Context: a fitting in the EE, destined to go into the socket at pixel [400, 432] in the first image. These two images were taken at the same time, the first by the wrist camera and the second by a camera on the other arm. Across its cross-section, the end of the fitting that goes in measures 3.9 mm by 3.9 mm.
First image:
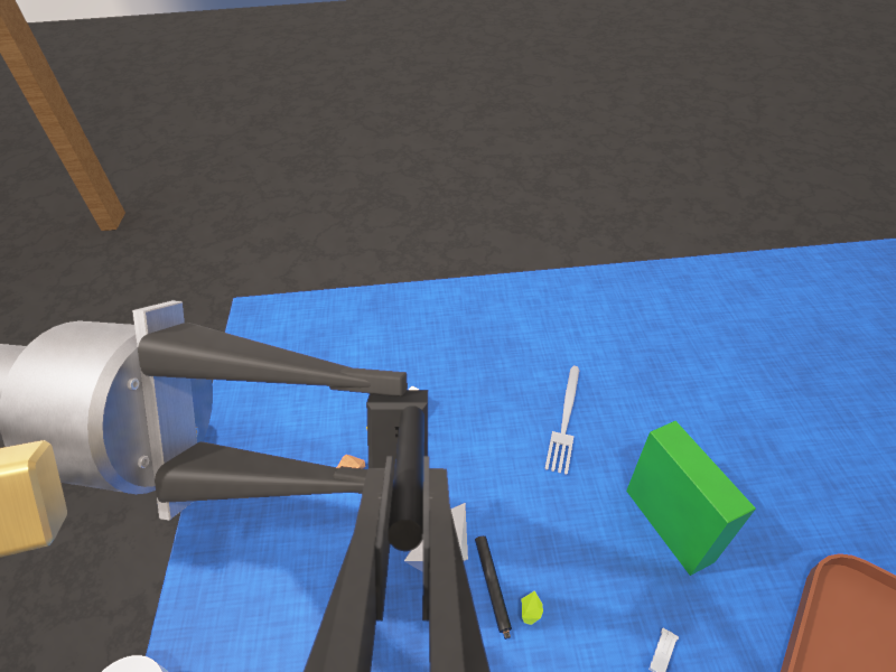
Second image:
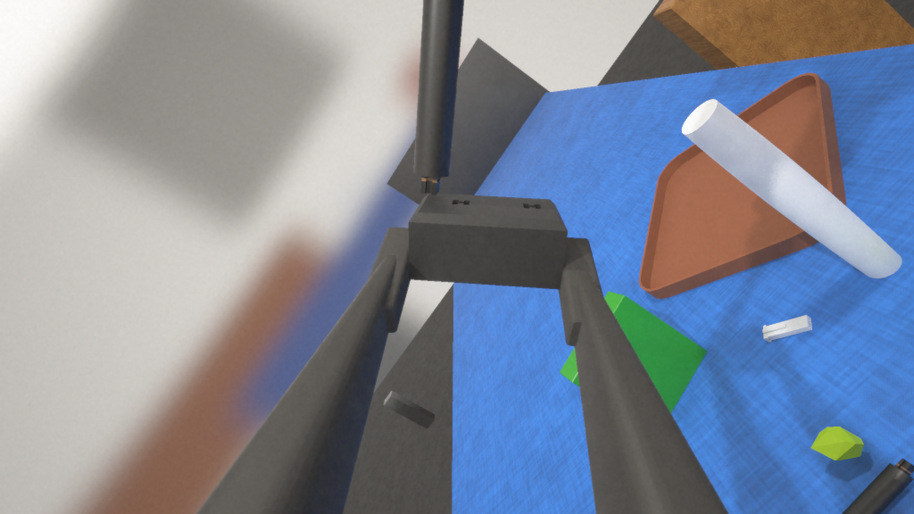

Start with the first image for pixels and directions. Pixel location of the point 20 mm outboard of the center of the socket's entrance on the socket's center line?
(397, 456)
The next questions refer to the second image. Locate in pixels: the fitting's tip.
(430, 192)
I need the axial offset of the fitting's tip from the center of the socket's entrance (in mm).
1 mm
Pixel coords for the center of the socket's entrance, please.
(461, 202)
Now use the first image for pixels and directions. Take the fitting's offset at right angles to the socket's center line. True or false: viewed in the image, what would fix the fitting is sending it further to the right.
False
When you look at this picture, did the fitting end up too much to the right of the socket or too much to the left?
right
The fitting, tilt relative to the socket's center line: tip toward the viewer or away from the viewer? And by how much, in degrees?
Toward, 3°
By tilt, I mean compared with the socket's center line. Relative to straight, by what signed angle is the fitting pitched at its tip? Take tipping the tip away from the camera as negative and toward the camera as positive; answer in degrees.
+3°
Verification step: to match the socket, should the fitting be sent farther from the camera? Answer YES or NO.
YES
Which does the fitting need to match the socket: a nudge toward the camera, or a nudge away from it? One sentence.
It needs a nudge away from the camera.
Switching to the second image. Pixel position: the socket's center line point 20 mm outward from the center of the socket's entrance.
(464, 117)
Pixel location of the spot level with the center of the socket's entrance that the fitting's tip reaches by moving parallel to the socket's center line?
(430, 196)
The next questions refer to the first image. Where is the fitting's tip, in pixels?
(412, 411)
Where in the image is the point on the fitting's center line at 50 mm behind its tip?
(408, 488)
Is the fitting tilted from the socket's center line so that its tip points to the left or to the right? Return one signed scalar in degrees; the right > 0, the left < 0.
-1
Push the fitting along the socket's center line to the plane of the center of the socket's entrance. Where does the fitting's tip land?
(412, 410)
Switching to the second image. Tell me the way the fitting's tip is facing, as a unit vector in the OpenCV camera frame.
[-0.09, 0.93, 0.36]
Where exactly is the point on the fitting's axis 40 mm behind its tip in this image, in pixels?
(442, 17)
